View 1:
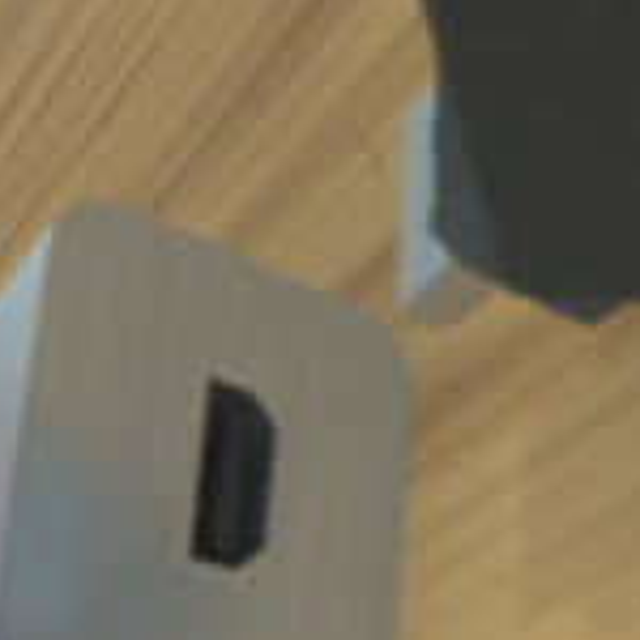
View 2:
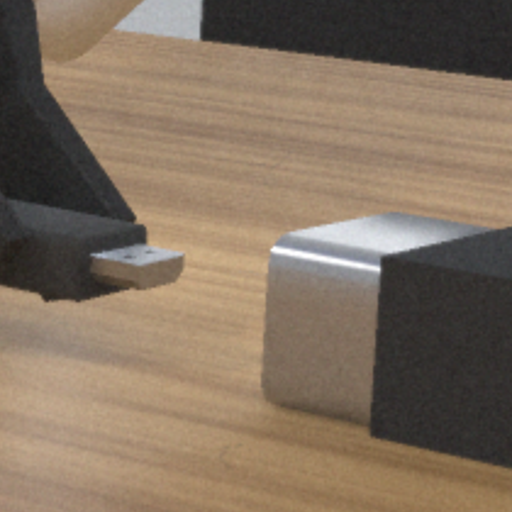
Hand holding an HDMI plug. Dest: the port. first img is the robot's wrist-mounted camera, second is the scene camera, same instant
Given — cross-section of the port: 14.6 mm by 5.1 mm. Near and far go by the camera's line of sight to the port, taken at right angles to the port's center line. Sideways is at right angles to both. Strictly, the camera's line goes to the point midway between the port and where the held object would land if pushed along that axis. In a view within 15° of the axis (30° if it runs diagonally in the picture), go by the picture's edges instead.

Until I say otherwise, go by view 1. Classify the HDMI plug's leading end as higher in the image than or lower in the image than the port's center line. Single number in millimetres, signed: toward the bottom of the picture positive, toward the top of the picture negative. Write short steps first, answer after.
Leading end at [435, 232], port at [235, 477]
Gap along the axis ≈ 29.5 mm
Pushed straight in, it lands at [222, 417]
Its miss has a component of 54.4 px toward the top of the picture
Scale that way ≈ 15.58 px/mm
Offset = 54.4 / 15.58 = 3.5 mm
Final answer: -3.5

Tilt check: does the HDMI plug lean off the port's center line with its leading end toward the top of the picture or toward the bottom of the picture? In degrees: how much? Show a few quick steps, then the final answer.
Leading end at [435, 232]
10 mm back along its center line: [528, 137]
If it were straight, that would be at [531, 148]
The difference has a component of 10.7 px toward the top of the picture
At about 20.94 px/mm, that's 10.7 / 20.94 = 0.5 mm
Its back end leans asin(0.5 / 10) = 3° that way, so its leading end points toward the bottom of the picture
Final answer: 3° down
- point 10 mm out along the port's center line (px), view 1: [299, 426]
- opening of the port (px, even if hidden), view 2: [331, 308]
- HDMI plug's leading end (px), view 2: [160, 272]
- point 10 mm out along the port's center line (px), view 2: [277, 297]
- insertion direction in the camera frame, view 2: [0.81, 0.13, -0.57]
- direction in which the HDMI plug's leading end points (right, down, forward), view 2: [0.84, 0.14, -0.52]
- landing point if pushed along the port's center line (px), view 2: [316, 303]

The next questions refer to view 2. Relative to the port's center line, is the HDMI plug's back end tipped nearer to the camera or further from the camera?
nearer
